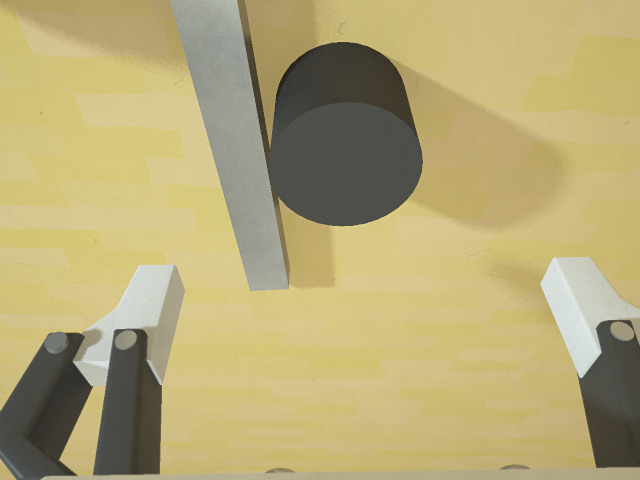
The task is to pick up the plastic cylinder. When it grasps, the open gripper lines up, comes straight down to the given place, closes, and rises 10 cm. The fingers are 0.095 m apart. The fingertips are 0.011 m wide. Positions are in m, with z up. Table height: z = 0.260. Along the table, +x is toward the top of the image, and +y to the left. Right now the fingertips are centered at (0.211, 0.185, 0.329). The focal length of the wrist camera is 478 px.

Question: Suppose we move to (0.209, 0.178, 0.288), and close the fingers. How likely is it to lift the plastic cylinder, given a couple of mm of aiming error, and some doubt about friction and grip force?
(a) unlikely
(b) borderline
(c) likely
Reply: b

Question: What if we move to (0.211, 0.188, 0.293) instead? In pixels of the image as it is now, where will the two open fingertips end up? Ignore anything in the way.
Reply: (194, 189) and (497, 183)

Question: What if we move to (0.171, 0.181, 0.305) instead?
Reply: (231, 296) and (497, 292)
